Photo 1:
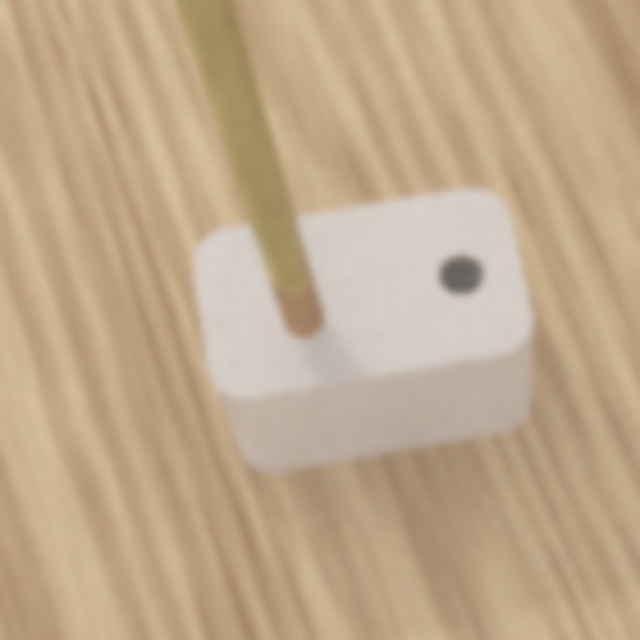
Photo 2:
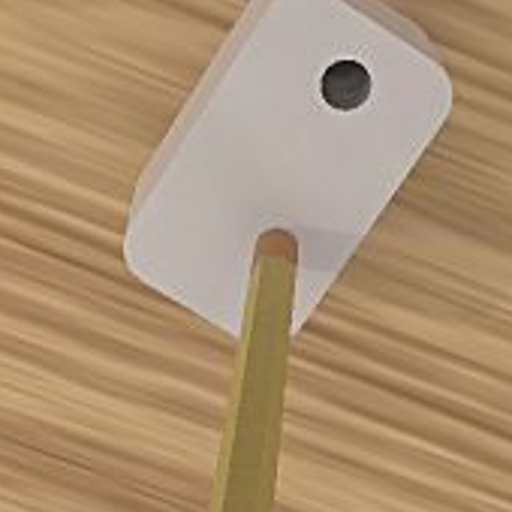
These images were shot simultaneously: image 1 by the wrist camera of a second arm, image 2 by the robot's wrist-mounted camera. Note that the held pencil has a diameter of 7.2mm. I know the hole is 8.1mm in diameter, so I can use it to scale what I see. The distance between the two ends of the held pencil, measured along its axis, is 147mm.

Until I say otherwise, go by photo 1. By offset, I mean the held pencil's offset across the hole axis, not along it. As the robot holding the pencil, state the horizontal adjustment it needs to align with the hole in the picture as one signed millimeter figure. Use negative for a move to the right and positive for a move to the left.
-27.6 mm

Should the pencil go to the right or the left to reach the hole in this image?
The right

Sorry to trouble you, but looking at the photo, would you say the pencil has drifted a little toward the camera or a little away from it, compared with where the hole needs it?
toward

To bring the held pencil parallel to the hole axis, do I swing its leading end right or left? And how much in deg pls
left, 2°

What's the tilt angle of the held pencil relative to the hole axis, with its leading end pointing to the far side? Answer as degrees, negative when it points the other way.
-3

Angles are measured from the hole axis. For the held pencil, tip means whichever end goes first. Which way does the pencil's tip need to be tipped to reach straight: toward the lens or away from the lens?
Away from the lens, by 3°.
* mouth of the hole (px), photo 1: (461,275)
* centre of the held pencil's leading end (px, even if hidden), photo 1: (305,322)
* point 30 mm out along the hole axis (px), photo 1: (454,176)
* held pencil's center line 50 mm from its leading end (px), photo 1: (247,138)
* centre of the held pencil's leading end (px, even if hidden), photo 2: (277,246)
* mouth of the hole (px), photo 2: (345,85)
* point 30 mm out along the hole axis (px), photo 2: (357,132)
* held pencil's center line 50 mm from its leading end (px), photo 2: (261,360)
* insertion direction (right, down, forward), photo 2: [0.02, -0.42, 0.91]
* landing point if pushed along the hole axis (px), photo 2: (277,243)
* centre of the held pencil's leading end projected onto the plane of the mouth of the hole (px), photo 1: (306,327)
